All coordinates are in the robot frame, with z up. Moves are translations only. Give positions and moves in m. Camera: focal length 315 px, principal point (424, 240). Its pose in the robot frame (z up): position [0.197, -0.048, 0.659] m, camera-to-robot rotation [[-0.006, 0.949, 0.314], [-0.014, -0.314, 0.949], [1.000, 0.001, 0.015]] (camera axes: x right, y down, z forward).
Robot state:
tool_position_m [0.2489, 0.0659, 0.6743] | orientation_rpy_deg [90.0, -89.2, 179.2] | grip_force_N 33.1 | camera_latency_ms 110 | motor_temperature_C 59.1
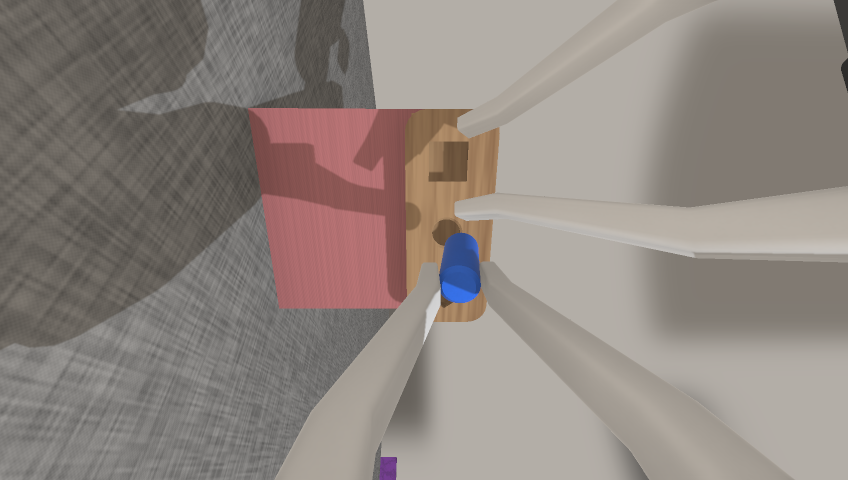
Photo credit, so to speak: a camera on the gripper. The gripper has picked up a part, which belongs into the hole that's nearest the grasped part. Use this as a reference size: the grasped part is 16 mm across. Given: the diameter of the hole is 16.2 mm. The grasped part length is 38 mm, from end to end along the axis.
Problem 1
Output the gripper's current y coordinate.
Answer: 0.0659 m

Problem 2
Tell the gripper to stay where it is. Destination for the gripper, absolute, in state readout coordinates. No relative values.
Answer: [0.2489, 0.0659, 0.6743]

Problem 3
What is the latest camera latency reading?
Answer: 110 ms
